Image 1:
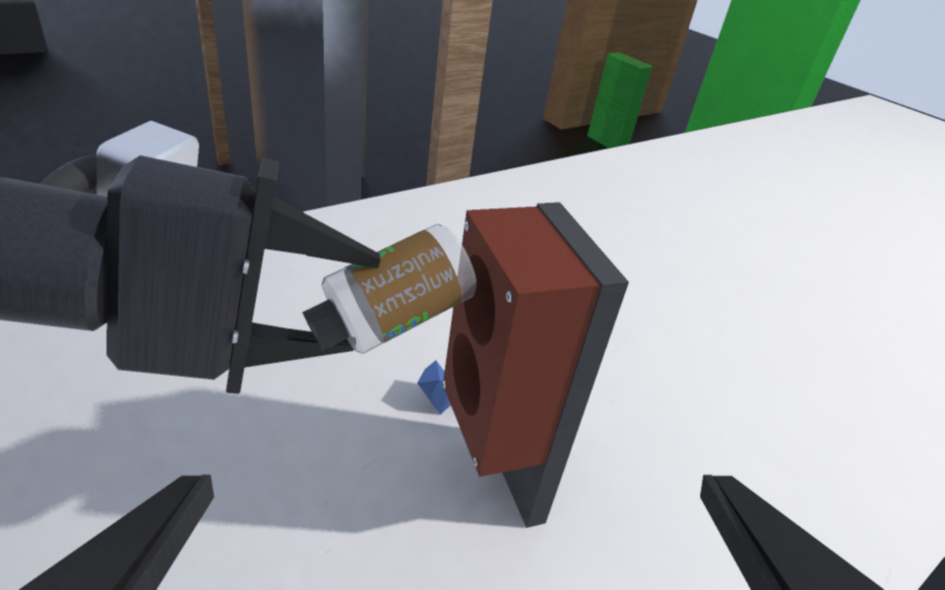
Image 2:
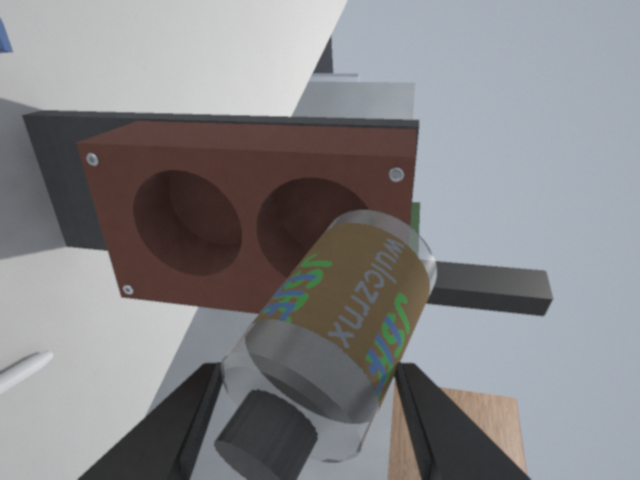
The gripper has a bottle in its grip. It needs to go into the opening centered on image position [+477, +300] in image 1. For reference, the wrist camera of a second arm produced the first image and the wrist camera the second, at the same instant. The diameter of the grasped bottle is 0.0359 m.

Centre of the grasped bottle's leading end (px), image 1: [457, 259]
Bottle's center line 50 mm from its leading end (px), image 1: [354, 310]
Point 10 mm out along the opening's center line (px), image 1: [457, 302]
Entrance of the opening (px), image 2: [315, 236]
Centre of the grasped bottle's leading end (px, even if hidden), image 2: [380, 255]
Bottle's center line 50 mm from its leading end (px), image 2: [298, 389]
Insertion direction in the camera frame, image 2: [0.20, -0.46, 0.87]
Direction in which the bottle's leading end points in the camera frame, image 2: [0.47, -0.59, 0.66]
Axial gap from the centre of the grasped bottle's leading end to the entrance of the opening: 12 mm
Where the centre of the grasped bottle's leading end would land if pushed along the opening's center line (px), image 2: [383, 237]
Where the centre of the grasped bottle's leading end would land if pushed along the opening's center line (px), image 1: [483, 256]
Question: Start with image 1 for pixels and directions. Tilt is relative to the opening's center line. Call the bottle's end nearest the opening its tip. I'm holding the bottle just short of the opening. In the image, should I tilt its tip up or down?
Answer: Down
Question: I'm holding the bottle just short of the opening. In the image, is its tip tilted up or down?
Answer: Up
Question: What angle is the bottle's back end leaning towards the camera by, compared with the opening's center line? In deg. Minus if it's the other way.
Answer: -1
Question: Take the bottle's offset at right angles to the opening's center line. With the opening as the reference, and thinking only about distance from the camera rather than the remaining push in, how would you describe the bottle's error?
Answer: Closer to the camera than the target
